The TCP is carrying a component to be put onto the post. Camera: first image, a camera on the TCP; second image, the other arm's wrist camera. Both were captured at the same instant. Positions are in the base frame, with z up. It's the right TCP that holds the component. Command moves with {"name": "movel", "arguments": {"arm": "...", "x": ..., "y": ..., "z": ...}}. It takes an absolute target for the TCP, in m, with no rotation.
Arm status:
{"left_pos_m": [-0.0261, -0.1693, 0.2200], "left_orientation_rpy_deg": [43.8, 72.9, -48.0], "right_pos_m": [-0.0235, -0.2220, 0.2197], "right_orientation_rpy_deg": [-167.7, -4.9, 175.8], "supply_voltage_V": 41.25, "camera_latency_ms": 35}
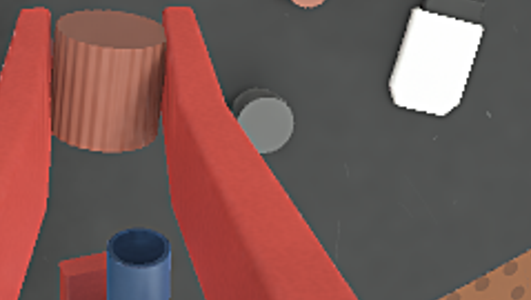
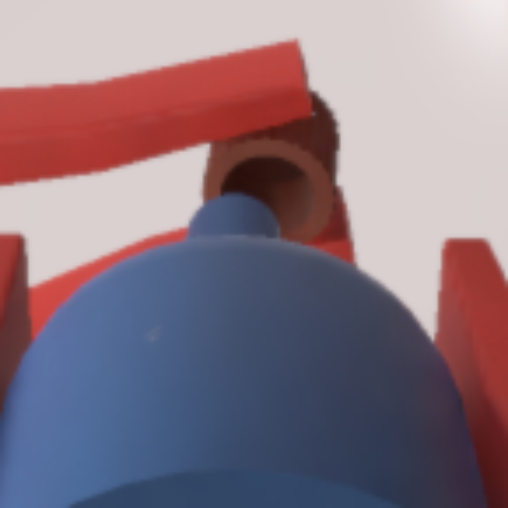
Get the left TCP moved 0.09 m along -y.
{"name": "movel", "arguments": {"arm": "left", "x": -0.0261, "y": -0.2593, "z": 0.2200}}

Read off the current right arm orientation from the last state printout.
[-167.7, -4.9, 175.8]
